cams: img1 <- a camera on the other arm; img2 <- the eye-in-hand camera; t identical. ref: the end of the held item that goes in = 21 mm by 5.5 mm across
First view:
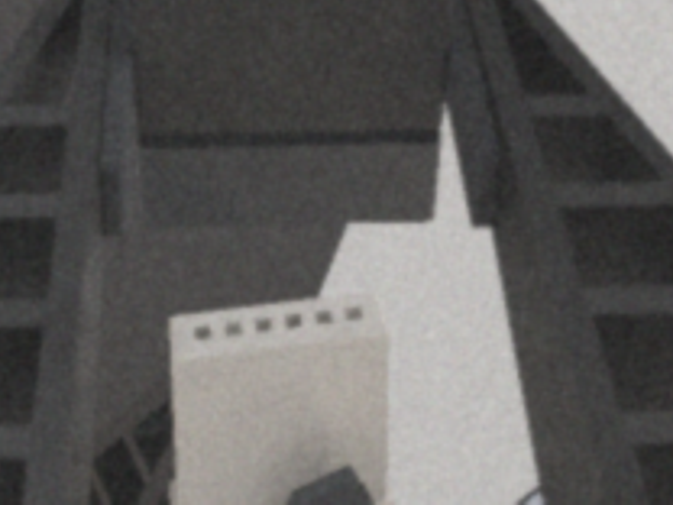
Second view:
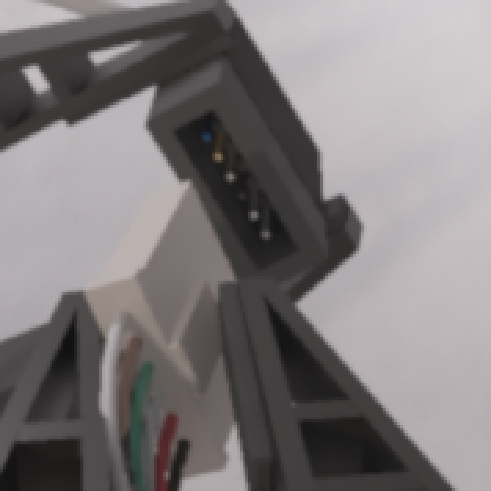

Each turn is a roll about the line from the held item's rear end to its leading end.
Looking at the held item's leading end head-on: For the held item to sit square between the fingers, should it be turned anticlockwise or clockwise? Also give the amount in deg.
anticlockwise, 22 degrees

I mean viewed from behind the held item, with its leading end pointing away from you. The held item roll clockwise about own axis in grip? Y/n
no

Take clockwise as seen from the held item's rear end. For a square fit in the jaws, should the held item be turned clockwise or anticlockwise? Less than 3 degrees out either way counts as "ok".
clockwise

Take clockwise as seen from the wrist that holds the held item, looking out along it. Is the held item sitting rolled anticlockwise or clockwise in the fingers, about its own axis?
anticlockwise
